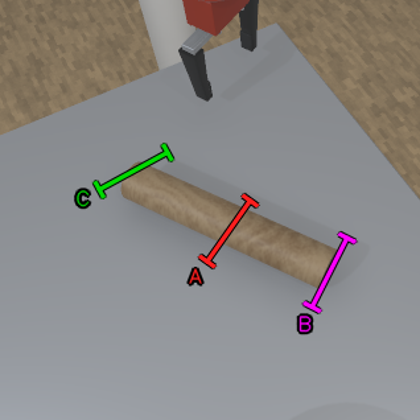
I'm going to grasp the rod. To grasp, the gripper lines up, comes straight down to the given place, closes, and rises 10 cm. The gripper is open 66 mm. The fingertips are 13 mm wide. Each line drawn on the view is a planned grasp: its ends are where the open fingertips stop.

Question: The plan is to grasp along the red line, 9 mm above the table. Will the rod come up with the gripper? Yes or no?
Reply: Yes
